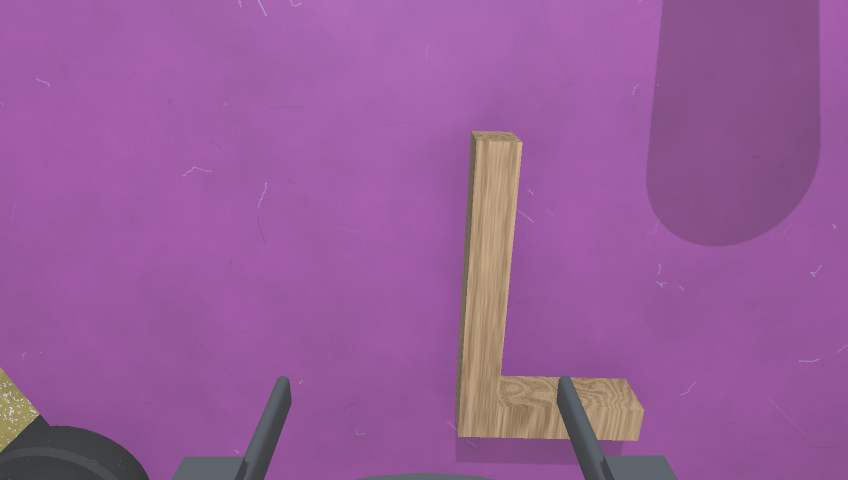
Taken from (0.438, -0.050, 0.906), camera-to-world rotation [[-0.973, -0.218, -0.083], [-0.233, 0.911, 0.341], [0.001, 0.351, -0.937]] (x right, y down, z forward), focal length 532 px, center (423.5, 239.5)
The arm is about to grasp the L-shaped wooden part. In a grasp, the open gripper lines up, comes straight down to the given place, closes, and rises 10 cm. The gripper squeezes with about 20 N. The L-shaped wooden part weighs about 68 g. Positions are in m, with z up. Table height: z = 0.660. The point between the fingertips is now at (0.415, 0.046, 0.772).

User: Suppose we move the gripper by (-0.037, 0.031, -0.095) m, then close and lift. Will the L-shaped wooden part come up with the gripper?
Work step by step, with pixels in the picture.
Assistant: Open fingertips: (400, 336) and (562, 336)
Their height above the table: 0.017 m
Way in: clear.
The fingers overlap it by 0.010 m from their tips.
Width at the pads: 0.018 m
Once gripped, the pads press on it head-on.
Weight: about 68 g
Center of mass: (510, 332), 0.015 m horizontally from the middle of where it's gripped
The pads can hold that.
Answer: Yes
